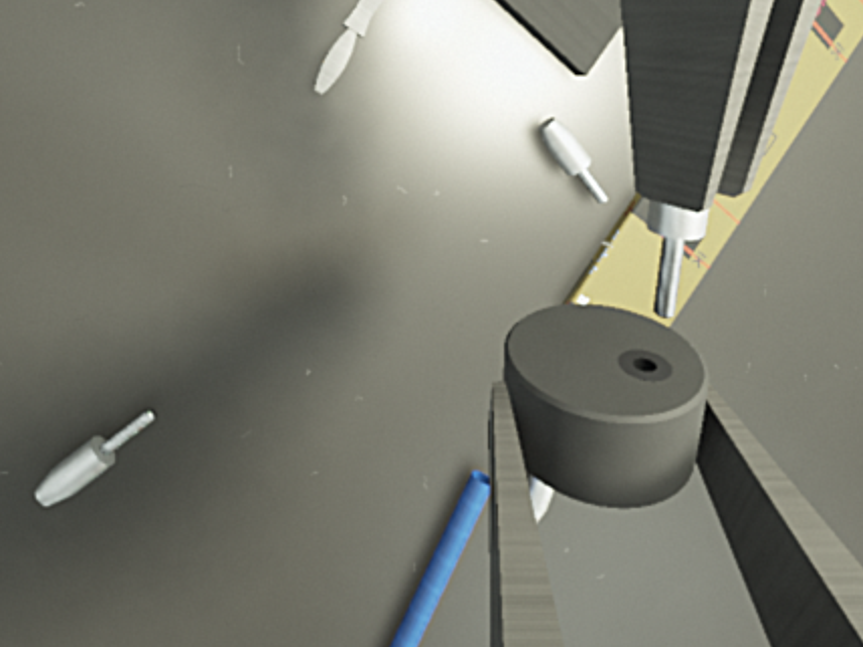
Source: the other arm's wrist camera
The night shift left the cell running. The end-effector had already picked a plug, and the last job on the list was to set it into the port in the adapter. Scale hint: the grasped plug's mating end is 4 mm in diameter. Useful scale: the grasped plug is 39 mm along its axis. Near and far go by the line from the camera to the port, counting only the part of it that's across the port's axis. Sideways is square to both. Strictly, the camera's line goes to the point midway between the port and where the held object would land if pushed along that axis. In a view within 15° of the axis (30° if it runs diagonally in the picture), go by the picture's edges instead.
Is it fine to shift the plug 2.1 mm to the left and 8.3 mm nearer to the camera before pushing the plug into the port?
Not yet. Tilt the plug's back end 5° nearer to the camera, pivoting on its tip. Then make that move, and guide it straight in.
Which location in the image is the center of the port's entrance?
(644, 365)
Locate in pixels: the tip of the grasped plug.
(663, 314)
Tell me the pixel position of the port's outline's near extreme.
(643, 371)
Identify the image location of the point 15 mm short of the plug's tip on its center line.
(672, 244)
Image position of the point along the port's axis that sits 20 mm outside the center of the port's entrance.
(656, 273)
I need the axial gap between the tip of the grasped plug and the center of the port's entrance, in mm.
6.9
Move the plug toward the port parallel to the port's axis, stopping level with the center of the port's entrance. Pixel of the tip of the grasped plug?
(659, 344)
